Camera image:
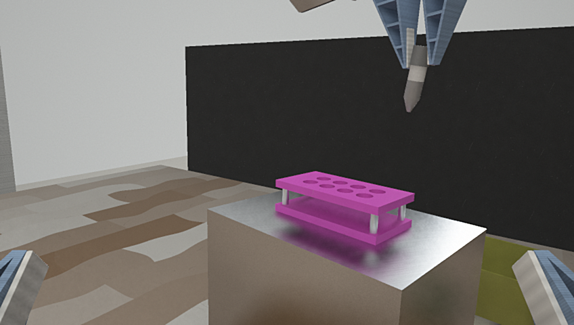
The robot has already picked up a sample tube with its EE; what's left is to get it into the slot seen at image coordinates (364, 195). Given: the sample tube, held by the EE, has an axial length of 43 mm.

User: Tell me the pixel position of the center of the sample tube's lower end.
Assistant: (408, 111)

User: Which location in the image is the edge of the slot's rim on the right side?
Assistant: (373, 196)

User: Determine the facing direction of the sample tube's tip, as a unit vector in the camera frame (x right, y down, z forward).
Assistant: [-0.12, 0.94, 0.32]

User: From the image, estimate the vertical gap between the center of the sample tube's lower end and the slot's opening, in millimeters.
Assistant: 54.7 mm

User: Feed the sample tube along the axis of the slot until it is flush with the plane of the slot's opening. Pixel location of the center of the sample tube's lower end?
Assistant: (401, 189)

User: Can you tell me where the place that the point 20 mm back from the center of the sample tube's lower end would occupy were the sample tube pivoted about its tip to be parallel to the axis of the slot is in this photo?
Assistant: (411, 81)

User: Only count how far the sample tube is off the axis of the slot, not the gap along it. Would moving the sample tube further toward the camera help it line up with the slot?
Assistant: Yes

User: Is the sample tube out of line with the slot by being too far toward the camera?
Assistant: No

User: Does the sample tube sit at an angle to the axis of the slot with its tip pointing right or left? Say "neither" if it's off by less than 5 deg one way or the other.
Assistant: left

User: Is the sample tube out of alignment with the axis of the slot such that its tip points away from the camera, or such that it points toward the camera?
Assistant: away

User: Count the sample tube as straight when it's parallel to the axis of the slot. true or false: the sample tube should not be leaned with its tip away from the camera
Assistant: true

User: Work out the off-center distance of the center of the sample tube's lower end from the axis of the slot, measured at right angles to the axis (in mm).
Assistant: 34.9 mm
